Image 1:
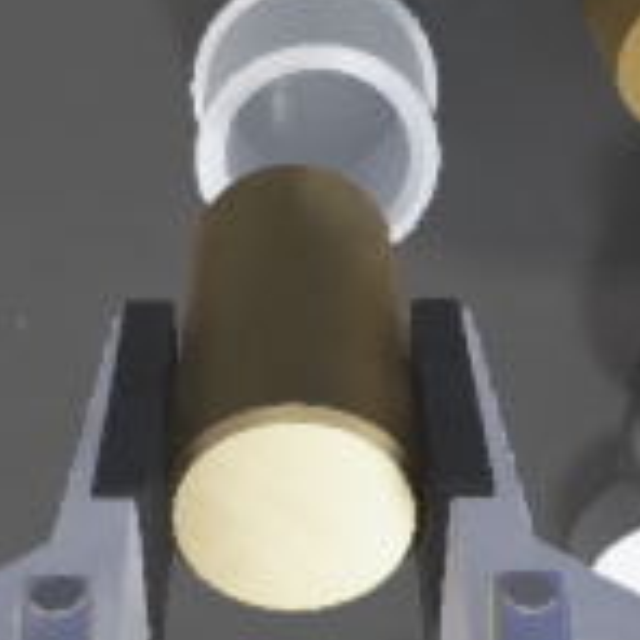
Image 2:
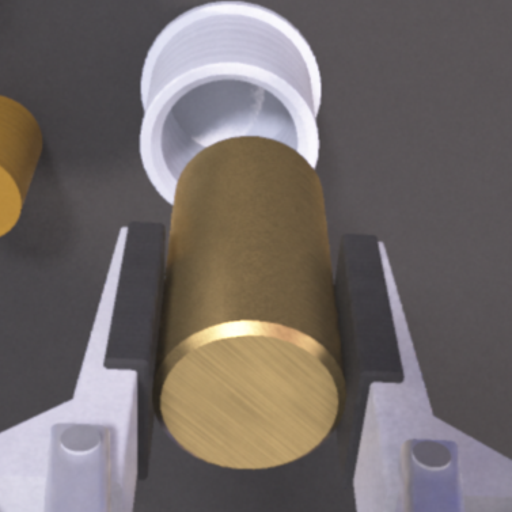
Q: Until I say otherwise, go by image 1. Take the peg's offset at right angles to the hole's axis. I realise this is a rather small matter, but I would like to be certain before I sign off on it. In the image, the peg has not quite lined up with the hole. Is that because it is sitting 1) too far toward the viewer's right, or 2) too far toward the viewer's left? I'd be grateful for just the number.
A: 2
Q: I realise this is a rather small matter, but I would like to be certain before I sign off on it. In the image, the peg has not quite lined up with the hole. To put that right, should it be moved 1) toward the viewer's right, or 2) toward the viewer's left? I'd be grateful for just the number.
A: 1
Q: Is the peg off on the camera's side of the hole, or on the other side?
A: the other side
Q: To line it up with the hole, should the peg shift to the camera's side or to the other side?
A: the camera's side
